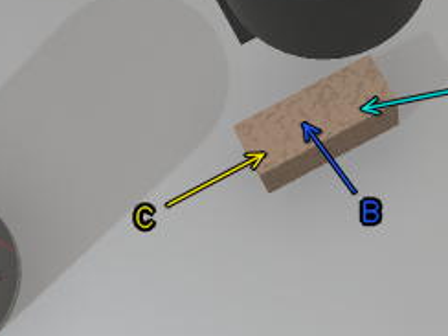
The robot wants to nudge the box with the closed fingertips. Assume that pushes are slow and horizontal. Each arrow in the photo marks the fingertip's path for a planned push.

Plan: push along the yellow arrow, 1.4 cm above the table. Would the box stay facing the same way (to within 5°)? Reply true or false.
true
